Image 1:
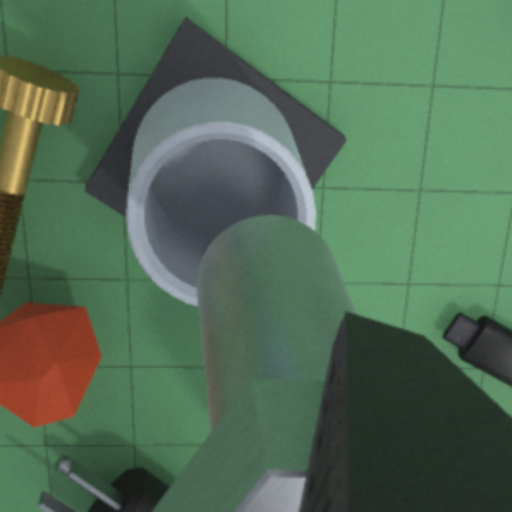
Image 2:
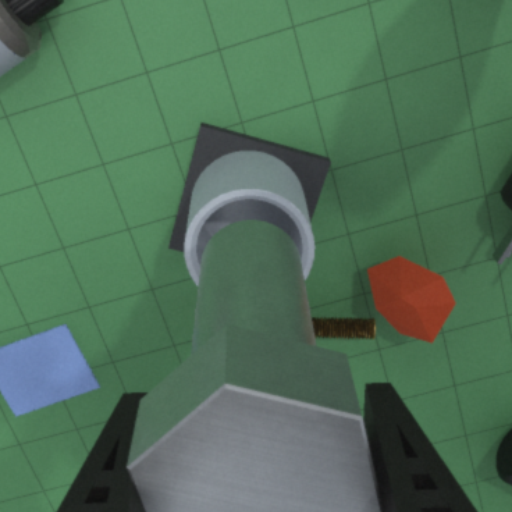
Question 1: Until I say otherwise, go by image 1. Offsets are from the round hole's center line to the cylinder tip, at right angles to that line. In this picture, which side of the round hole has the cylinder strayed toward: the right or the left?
It has strayed toward the right.

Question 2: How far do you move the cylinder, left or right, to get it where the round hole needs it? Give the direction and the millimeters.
6.7 mm left

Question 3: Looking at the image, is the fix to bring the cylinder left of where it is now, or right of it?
The fix is to bring it left.

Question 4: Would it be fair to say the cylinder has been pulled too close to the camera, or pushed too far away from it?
pushed

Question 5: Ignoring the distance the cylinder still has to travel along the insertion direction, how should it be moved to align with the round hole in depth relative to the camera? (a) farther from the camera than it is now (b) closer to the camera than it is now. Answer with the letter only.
b
